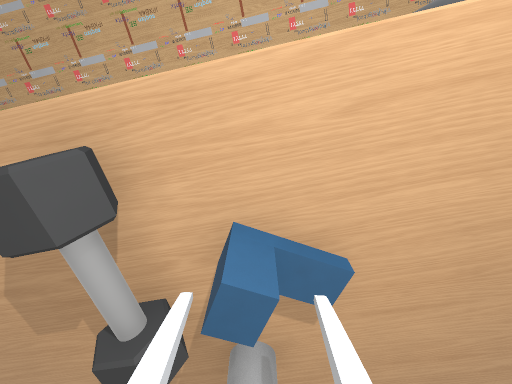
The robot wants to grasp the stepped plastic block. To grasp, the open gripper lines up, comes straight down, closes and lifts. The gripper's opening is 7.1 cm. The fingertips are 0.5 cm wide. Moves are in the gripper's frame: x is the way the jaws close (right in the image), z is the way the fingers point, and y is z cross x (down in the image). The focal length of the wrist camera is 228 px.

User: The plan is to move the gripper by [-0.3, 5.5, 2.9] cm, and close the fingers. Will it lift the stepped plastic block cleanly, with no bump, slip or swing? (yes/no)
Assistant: no
